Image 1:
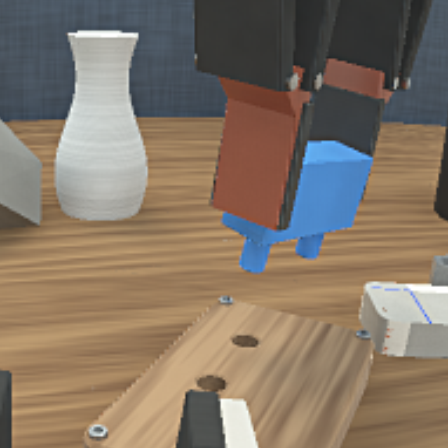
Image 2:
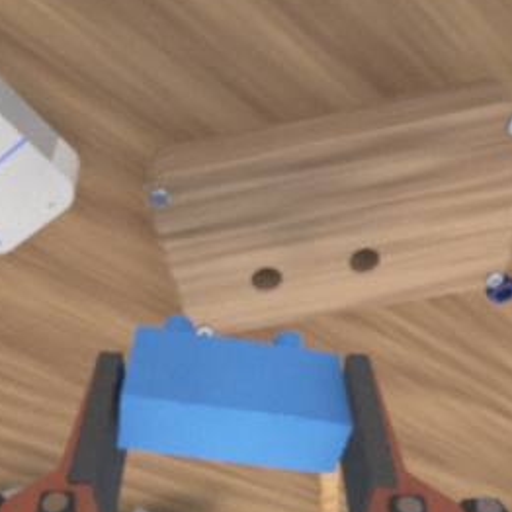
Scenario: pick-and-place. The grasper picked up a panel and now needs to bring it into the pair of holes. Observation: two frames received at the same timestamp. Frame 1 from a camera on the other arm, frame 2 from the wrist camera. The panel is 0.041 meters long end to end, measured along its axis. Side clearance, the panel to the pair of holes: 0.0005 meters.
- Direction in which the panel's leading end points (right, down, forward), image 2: [0.00, -0.61, 0.79]
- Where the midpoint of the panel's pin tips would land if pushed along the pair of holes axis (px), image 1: [271, 330]
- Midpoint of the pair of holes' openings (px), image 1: [229, 359]
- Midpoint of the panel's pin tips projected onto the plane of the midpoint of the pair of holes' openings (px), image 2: [229, 273]
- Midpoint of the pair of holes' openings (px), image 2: [315, 271]
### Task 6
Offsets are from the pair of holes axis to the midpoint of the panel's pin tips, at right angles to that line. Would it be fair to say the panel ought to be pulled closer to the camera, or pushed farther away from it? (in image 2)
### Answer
pushed
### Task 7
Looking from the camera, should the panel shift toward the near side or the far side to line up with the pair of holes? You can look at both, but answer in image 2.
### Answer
Far side
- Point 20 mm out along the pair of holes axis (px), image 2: [325, 313]
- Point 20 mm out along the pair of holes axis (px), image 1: [235, 306]
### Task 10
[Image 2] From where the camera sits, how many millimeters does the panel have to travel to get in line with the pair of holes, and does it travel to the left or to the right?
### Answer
27.5 mm, to the right
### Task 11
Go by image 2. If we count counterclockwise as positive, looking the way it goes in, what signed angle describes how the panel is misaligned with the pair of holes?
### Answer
-22°
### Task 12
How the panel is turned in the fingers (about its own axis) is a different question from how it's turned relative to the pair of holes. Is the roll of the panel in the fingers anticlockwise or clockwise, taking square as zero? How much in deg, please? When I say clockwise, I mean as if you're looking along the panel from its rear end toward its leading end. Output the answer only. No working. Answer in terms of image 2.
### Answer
Clockwise, 10 deg
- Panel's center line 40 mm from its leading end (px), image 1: [311, 153]
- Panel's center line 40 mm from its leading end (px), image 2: [233, 434]
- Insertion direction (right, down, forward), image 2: [-0.06, -0.72, 0.69]
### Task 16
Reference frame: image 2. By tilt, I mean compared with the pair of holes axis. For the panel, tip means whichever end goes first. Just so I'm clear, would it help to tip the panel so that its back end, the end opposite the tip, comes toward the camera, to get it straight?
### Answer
No
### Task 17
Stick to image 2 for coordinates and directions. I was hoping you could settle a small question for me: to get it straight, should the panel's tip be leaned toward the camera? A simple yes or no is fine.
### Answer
Yes
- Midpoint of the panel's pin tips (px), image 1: [279, 260]
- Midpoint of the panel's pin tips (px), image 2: [234, 334]
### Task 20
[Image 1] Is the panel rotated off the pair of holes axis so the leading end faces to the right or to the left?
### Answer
Left
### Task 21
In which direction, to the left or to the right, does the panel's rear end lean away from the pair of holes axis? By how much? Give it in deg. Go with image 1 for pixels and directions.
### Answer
Right, 10 deg
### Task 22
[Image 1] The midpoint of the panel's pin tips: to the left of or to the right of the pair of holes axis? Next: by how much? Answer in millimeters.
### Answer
Right, 13.2 mm
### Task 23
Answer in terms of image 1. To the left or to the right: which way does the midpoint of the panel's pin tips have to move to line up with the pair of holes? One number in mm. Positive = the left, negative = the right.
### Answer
13.2
